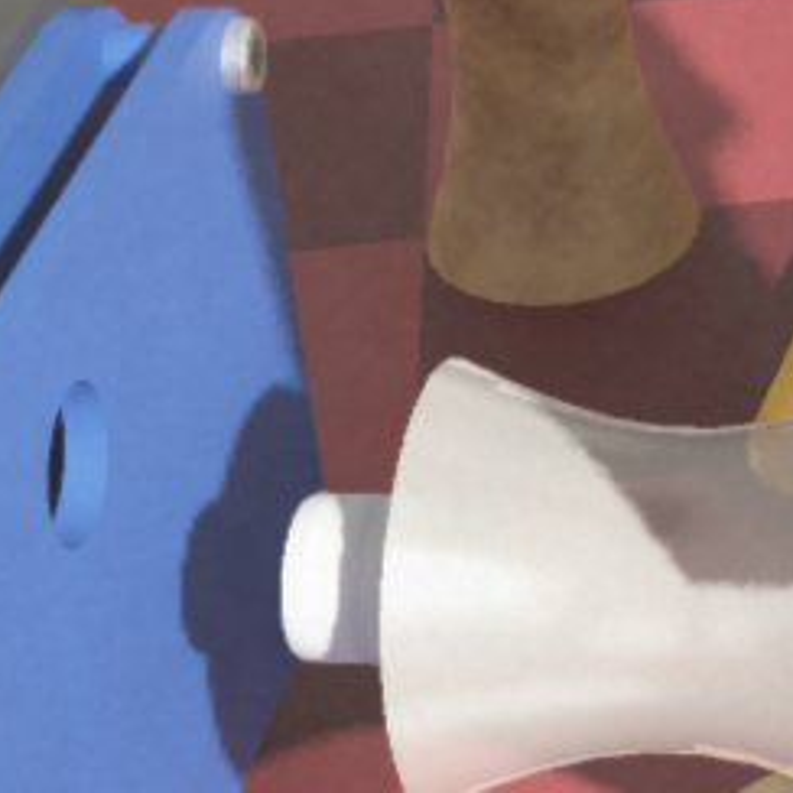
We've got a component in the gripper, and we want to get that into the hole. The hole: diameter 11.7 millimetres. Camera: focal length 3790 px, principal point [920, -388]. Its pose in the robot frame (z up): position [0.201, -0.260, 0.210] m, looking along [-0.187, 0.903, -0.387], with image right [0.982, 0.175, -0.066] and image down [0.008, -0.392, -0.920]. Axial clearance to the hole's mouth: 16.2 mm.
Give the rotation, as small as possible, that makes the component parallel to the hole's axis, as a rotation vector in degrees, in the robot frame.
[0, 0, 1]

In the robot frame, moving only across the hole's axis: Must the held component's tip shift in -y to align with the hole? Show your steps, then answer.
Move down in the image ≈ -7.3 mm, along [0.03, -0.60, -0.80]
Move away from the camera ≈ -3.4 mm, along [-0.04, 0.80, -0.60]
y: -7.3 × -0.6 + -3.4 × 0.8 = 1.7 mm
Answer: no

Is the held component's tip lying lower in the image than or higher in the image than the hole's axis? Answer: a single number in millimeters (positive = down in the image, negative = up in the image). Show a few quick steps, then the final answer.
Leading end at [307, 576], hole at [77, 464]
Gap along the axis ≈ 16.2 mm
Pushed straight in, it lands at [86, 570]
Its miss has a component of 105.8 px down in the image
Scale that way ≈ 14.54 px/mm
Offset = 105.8 / 14.54 = 7.3 mm
Answer: 7.3

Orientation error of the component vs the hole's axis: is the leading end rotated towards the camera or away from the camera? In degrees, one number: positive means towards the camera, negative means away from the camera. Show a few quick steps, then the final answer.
If it were straight, the component would be seen about 73° from end-on
It's seen about 72° from end-on
Its tail end leans 73 - 72 = 1° towards the camera, so its leading end points away from the camera
Answer: -1

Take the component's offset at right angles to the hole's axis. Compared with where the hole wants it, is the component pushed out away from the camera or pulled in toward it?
Pushed out

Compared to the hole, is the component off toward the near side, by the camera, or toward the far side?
Toward the far side, 3.4 mm.

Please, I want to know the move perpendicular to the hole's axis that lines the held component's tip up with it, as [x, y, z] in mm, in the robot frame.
[-0.1, 1.7, 7.9]
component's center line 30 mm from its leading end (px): [724, 589]
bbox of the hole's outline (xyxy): [47, 380, 107, 550]
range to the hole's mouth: 28.1 cm
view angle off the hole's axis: 70°
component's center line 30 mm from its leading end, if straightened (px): [725, 587]
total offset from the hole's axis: 8.0 mm
